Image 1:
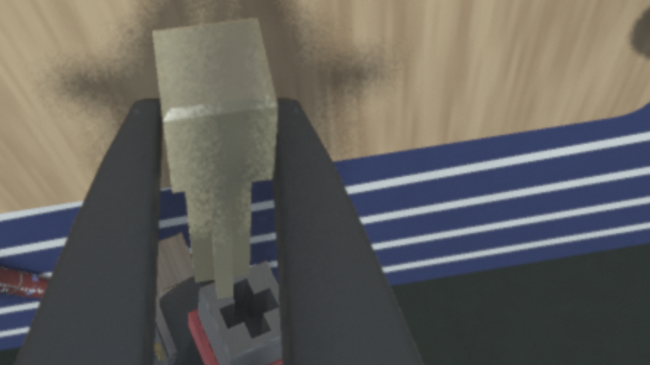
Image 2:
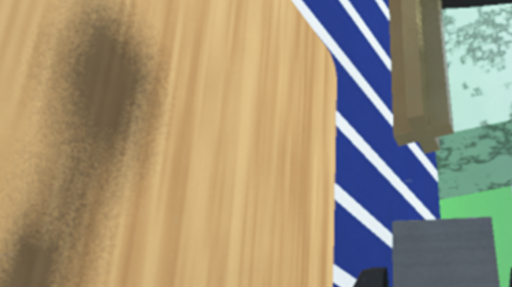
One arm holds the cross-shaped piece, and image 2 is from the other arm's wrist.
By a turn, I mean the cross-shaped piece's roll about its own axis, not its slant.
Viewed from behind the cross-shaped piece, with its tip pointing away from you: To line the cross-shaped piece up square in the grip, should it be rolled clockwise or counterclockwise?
clockwise
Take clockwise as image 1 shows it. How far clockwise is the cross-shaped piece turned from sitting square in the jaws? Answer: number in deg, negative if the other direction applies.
-8
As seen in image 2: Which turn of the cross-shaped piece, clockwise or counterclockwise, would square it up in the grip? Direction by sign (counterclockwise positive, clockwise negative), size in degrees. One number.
+8
